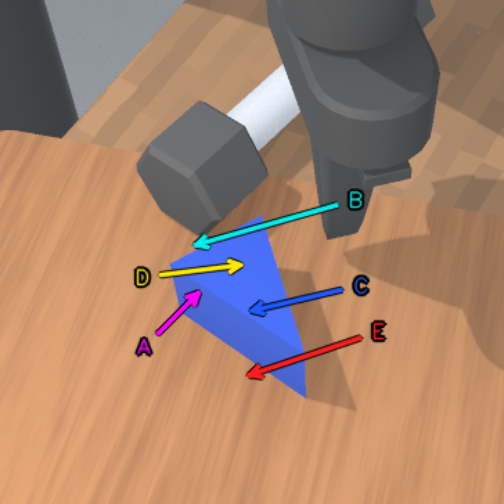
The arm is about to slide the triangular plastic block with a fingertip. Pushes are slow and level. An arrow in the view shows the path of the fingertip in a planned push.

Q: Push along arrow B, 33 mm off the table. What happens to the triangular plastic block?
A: It slides, and turns counterclockwise by about 50° (seen from above).
